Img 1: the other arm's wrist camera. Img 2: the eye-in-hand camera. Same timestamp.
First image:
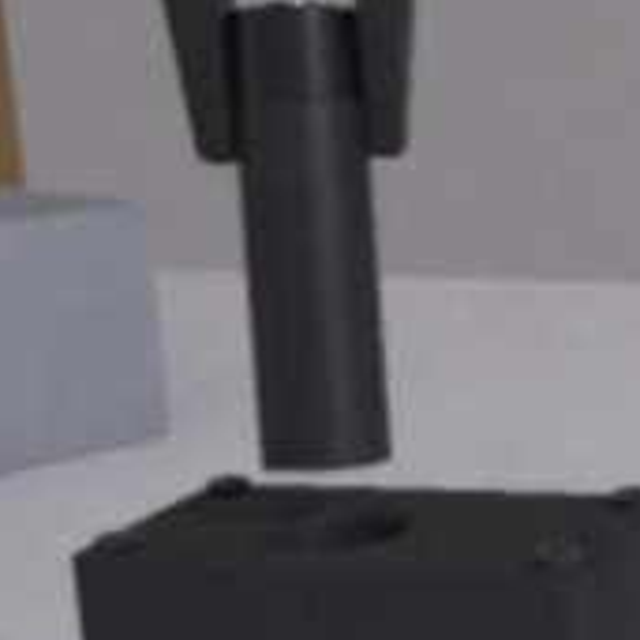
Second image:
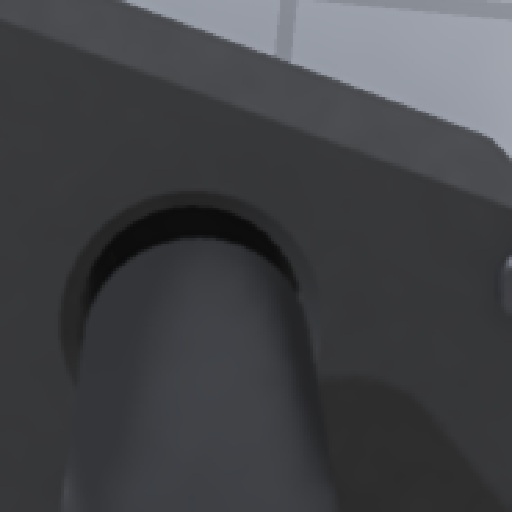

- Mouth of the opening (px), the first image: (337, 528)
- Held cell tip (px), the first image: (327, 465)
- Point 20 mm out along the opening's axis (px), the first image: (325, 394)
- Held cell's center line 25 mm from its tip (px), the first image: (314, 292)
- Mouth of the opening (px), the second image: (191, 322)
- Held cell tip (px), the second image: (197, 345)
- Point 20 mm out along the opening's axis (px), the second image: (191, 395)
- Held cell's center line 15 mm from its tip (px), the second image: (198, 432)
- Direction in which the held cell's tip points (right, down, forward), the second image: [-0.05, -0.14, 0.99]
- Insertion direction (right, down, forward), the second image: [-0.05, 0.00, 1.00]
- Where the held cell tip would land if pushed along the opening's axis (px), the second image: (196, 313)
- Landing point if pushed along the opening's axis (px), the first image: (333, 530)
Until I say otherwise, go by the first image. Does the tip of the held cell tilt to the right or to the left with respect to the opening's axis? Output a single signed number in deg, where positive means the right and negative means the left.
-0.8
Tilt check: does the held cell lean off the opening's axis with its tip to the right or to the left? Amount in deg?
0.8° left
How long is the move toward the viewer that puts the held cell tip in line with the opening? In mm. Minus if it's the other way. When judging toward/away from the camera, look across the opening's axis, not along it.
-0.7
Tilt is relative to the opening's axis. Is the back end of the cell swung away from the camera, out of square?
Yes
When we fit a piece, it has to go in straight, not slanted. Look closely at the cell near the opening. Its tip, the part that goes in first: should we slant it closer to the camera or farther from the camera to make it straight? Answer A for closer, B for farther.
B
